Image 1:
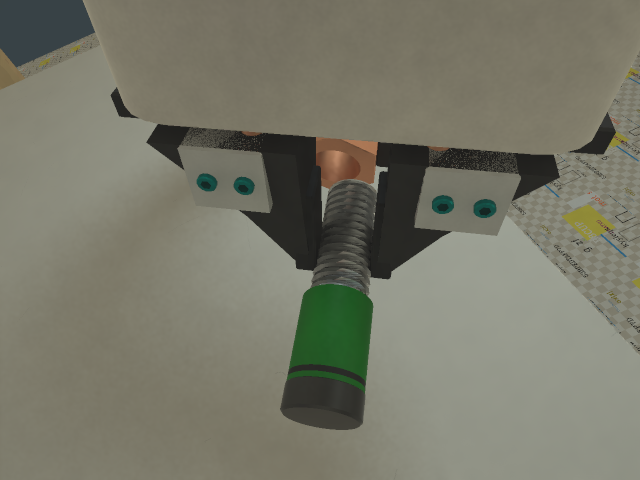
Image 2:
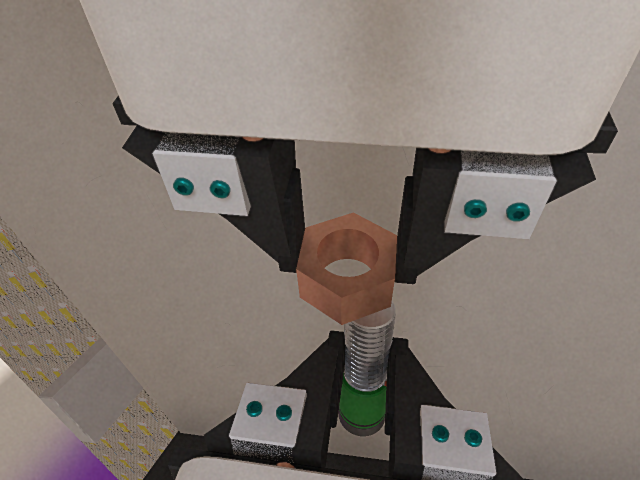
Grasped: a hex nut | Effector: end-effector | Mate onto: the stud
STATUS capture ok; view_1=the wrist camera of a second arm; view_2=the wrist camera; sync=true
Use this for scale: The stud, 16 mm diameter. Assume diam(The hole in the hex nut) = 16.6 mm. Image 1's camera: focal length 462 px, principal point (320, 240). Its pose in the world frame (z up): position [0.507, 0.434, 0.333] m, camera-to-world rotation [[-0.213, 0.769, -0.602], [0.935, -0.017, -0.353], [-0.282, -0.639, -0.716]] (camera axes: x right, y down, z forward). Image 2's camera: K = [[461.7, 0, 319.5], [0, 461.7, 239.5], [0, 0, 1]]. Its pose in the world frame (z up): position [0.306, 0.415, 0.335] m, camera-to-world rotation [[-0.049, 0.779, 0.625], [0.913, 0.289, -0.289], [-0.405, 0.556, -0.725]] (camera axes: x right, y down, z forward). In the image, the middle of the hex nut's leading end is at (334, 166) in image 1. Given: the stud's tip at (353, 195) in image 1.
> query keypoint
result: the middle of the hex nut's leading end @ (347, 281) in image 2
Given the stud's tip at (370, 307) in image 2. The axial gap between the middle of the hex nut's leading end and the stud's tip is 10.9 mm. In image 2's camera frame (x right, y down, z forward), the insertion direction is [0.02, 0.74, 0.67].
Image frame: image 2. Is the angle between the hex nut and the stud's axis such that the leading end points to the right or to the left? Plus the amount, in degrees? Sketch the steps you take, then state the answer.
Leading end at (347, 281)
10 mm back along its center line: (347, 260)
If it were straight, that would be at (348, 256)
The difference has a component of 0.1 px to the left
At about 3.63 px/mm, that's 0.1 / 3.63 = 0.0 mm
Its tail end leans asin(0.0 / 10) = 0° that way
Answer: 0 degrees

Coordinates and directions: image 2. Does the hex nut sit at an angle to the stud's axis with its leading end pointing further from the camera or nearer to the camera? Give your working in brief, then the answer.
Leading end at (347, 281)
10 mm back along its center line: (347, 260)
If it were straight, that would be at (348, 256)
The difference has a component of 3.1 px nearer to the camera
At about 2.55 px/mm, that's 3.1 / 2.55 = 1.2 mm
Its tail end leans asin(1.2 / 10) = 7° that way, so its leading end points further from the camera
Answer: Further

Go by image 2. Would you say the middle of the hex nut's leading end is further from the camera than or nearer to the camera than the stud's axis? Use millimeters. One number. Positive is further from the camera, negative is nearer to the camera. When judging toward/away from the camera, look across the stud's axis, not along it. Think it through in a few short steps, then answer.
Image 2: leading end at (347, 281), stud at (370, 307)
Image 1: leading end at (334, 166), stud at (353, 195)
Let g be the gap along the axis, d the offset away from image 2's camera, and s the offset to the right in image 2
s ≈ -7.2 mm
In image 2 it looks 7.0 mm out along the axis: 0.64 g + 0.77 d + 0.03 s = 7.0
In image 1 it looks 8.1 mm out along the axis: 0.77 g - 0.64 d + 0.01 s = 8.1
Solving: g = 10.9 mm, d = 0.3 mm
Answer: +0.3
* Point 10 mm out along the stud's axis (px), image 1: (356, 171)
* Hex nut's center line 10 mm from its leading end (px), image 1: (338, 142)
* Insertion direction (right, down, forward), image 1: [-0.15, 0.82, -0.55]
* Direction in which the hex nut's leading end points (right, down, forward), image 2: [0.04, 0.65, 0.76]
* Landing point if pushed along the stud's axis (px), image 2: (346, 305)
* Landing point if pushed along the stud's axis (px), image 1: (330, 192)

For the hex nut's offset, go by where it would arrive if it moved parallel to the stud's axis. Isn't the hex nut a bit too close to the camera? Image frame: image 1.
No

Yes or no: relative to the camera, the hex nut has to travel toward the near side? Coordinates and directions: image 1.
Yes
